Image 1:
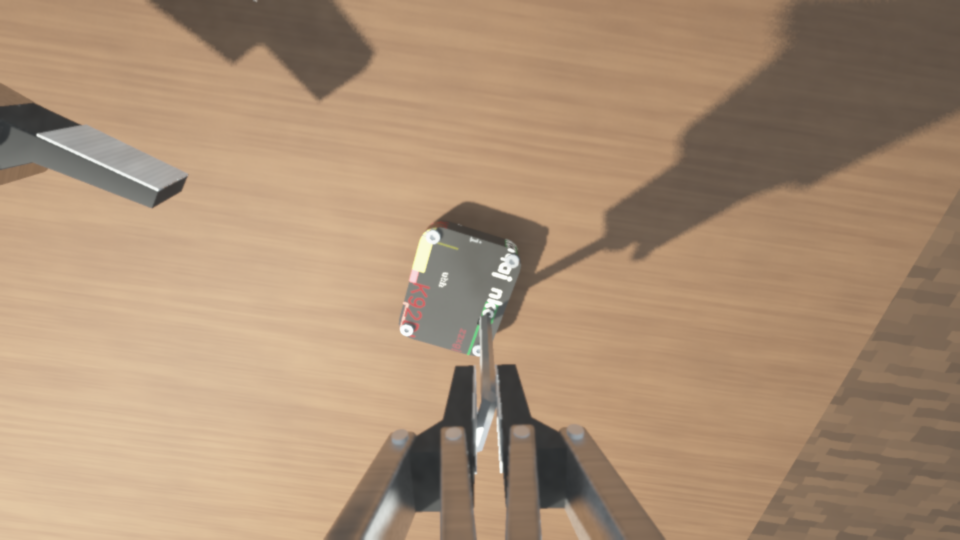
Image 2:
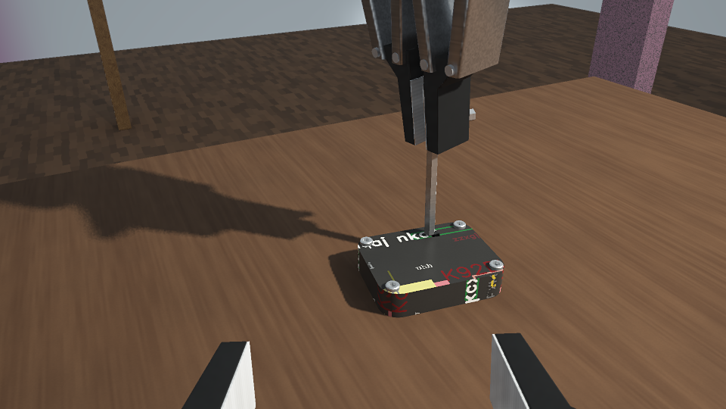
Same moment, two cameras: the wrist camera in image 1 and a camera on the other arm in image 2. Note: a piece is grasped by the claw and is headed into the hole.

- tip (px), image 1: (485, 319)
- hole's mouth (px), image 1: (483, 322)
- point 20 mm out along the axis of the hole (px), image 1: (482, 343)
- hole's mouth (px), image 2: (434, 233)
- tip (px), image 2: (429, 233)
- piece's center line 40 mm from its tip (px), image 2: (431, 163)
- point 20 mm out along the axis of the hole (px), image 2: (436, 200)
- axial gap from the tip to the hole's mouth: 0.0009 m
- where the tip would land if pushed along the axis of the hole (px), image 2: (429, 234)
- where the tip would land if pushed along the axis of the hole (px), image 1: (485, 318)

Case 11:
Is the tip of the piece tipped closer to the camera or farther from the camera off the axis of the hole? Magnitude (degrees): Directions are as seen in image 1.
closer, 1°

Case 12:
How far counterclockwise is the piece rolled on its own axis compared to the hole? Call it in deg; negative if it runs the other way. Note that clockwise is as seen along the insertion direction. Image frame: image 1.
4

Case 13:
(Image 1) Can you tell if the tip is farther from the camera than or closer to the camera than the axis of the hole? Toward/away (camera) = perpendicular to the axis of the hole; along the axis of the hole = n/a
closer
